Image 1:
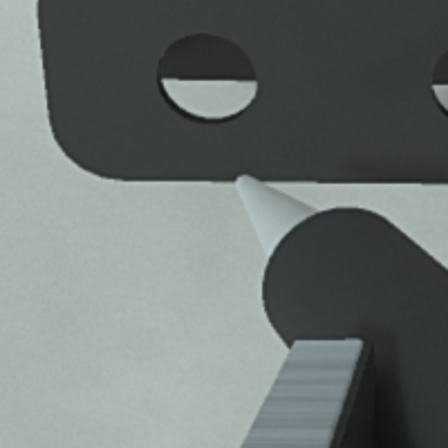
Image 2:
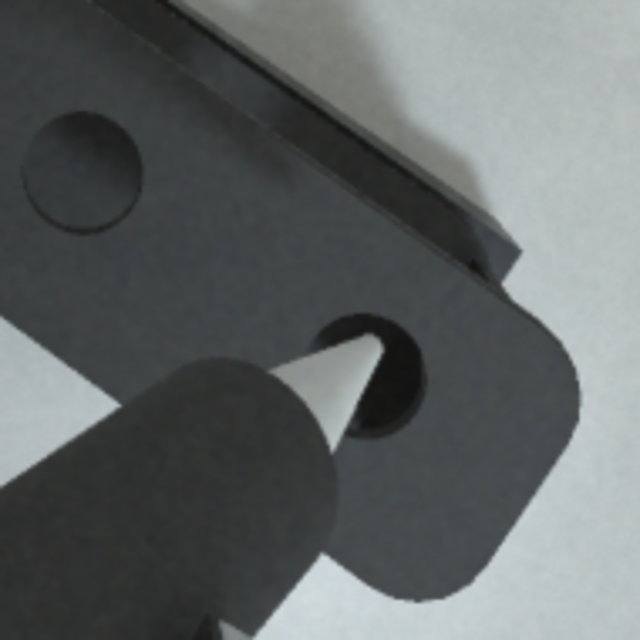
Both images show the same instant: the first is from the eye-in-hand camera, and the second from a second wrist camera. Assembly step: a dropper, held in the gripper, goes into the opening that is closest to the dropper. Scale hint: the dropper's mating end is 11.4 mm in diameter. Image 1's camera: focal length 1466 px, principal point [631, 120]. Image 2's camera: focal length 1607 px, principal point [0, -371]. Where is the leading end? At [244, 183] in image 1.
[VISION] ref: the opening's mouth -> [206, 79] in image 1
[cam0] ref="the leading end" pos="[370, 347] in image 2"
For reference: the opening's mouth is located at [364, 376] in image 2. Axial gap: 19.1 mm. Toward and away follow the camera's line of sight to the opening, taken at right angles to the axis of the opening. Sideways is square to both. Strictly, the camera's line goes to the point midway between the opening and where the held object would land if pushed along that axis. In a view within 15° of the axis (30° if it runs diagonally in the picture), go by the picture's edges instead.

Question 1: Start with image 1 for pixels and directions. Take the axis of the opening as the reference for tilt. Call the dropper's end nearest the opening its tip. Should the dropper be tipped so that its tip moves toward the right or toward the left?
Its tip should move toward the right.
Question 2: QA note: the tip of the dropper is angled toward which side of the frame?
Left
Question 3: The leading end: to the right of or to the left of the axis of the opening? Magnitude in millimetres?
9.9 mm right
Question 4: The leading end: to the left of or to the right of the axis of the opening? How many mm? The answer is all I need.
9.9 mm right
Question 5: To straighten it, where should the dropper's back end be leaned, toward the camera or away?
It should be leaned away from the camera.
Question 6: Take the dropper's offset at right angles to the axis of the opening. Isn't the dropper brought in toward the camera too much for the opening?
No
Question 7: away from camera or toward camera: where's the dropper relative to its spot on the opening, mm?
away from camera, 3.1 mm
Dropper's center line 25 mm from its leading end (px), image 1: [297, 238]
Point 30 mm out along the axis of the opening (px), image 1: [161, 169]
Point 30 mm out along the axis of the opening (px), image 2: [420, 505]
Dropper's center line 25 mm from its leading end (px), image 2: [295, 415]
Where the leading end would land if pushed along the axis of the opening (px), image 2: [340, 282]
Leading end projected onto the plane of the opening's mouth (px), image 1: [266, 126]
